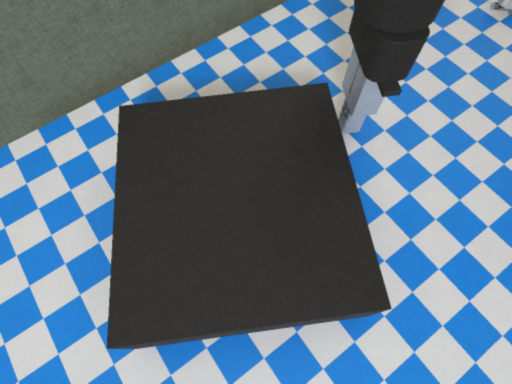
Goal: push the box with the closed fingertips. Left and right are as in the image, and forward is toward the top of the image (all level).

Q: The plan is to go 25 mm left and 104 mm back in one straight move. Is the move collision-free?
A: No
